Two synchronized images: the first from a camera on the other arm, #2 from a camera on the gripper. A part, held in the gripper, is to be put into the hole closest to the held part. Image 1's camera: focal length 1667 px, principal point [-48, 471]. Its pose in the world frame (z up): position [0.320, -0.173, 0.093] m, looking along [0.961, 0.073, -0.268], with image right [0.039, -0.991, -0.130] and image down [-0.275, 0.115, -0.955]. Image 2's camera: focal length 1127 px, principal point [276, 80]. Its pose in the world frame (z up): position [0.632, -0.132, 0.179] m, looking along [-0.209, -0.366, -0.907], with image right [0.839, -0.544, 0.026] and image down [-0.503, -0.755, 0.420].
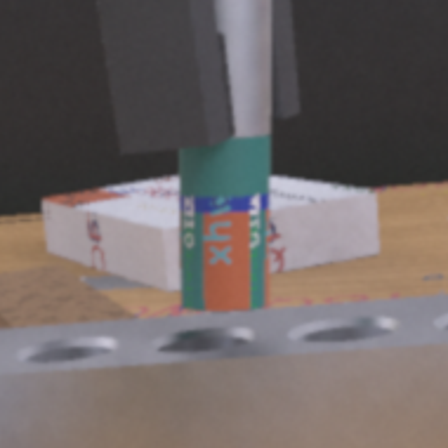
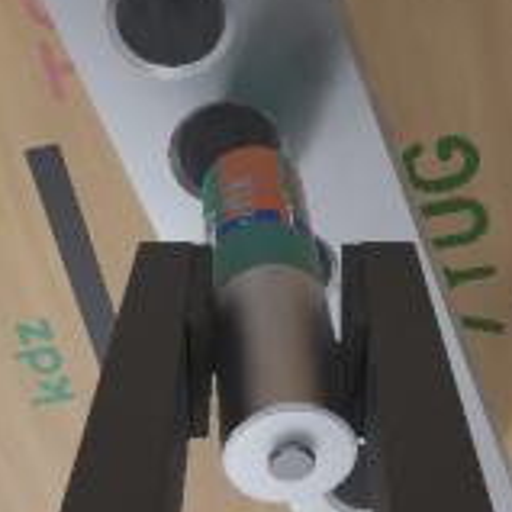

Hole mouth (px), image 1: [202, 339]
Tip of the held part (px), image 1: [224, 306]
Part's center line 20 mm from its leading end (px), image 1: [224, 181]
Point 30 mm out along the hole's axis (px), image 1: [185, 153]
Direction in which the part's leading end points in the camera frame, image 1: [0.04, 0.97, 0.24]
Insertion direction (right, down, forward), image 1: [0.13, 0.95, 0.27]
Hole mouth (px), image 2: [229, 154]
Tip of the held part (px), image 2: [252, 188]
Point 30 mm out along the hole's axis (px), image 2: [226, 274]
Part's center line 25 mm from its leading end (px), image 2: [268, 301]
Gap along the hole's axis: 5 mm
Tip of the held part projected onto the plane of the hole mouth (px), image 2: [251, 171]
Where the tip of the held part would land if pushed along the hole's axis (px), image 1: [227, 335]

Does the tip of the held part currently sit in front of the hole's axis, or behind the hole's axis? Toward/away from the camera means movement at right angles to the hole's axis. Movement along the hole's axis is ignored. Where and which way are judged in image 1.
Behind

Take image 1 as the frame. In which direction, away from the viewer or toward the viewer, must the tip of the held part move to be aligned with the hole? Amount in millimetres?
2 mm toward

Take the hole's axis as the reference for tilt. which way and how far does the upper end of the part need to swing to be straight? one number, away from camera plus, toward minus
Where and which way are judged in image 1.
-2.2°

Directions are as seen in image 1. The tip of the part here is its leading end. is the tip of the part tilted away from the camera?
no

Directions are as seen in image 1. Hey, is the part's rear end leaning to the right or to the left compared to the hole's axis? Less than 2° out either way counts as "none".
Right
